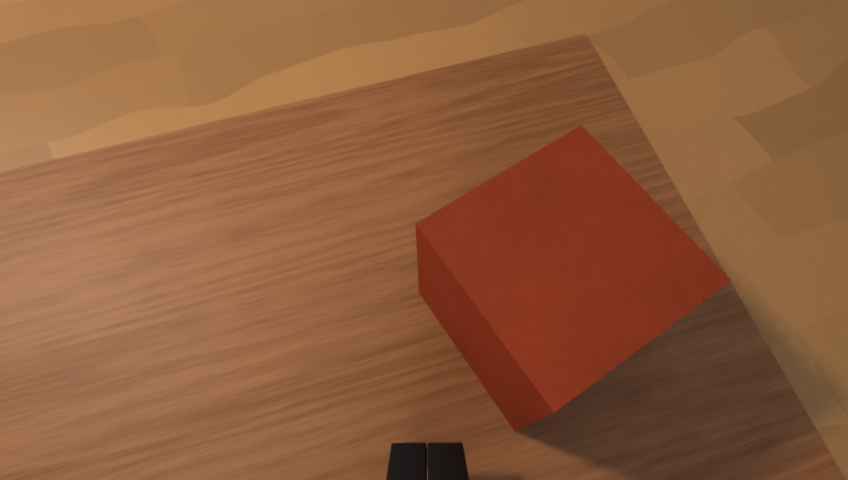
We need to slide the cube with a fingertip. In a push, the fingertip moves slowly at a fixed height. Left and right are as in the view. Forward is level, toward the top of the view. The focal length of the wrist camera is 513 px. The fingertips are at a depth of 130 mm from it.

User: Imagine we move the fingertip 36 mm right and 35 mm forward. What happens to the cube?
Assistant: It slides, and turns counterclockwise by about 30° (seen from above).
